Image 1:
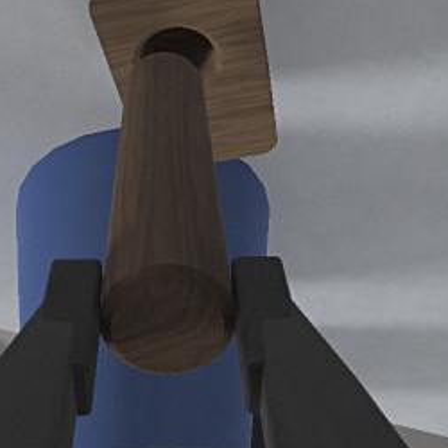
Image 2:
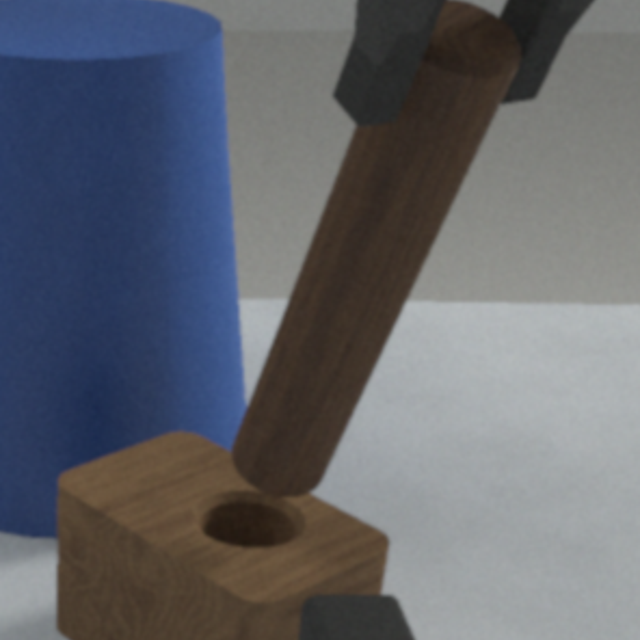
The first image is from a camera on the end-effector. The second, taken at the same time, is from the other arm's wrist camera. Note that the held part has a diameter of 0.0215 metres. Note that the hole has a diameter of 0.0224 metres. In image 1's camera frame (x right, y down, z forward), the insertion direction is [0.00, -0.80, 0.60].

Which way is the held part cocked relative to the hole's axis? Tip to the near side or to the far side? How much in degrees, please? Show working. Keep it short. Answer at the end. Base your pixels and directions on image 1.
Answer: Tip at (164, 88)
50 mm back along its center line: (165, 164)
If it were straight, that would be at (163, 228)
The difference has a component of 52.5 px to the near side
At about 2.86 px/mm, that's 52.5 / 2.86 = 18.4 mm
Its rear end leans asin(18.4 / 50) = 22° that way, so its tip points to the far side
Answer: 22° to the far side
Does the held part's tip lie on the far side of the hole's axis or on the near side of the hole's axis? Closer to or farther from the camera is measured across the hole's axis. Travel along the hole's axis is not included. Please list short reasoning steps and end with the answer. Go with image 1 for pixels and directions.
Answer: Image 1: tip at (164, 88), hole at (178, 63)
Image 2: tip at (275, 466), hole at (248, 518)
Let g be the gap along the axis, d the offset away from image 1's camera, and s the offset to the right in image 1
s ≈ -3.9 mm
In image 1 it looks 6.7 mm out along the axis: 0.63 g + 0.78 d + 0.01 s = 6.7
In image 2 it looks 12.1 mm out along the axis: 0.87 g + 0.41 d - 0.29 s = 12.1
Solving: g = 13.8 mm, d = -2.5 mm
Answer: Near side
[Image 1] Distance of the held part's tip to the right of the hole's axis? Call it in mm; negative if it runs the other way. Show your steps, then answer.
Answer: Tip at (164, 88), hole at (178, 63)
Gap along the axis ≈ 13.9 mm
Pushed straight in, it lands at (164, 56)
Its miss has a component of 13.5 px left
Scale that way ≈ 3.44 px/mm
Offset = 13.5 / 3.44 = 3.9 mm
Answer: -3.9
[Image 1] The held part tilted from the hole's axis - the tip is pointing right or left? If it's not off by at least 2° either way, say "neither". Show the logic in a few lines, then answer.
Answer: Tip at (164, 88)
50 mm back along its center line: (165, 164)
If it were straight, that would be at (163, 228)
The difference has a component of 2.3 px right
At about 4.35 px/mm, that's 2.3 / 4.35 = 0.5 mm
Its rear end leans asin(0.5 / 50) = 1° that way, so its tip points left
Answer: neither
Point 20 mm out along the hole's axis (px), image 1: (178, 110)
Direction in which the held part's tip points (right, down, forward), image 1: [-0.01, -0.52, 0.85]
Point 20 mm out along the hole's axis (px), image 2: (256, 441)
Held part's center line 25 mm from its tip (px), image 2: (308, 388)
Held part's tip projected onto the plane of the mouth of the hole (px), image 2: (269, 520)
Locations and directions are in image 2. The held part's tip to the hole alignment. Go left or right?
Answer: Left
